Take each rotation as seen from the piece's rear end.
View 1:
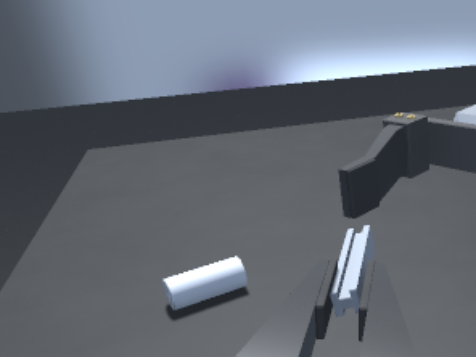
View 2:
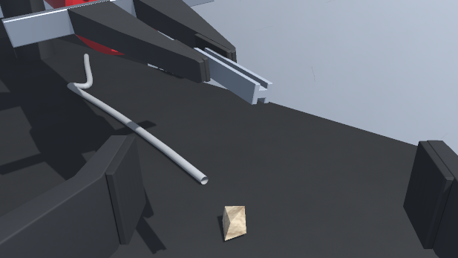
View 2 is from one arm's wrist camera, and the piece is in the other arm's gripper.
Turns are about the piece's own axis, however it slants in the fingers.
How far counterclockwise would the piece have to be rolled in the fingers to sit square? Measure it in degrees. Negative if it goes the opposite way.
-15.3

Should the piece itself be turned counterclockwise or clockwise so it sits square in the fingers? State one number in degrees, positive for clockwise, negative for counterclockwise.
15.3
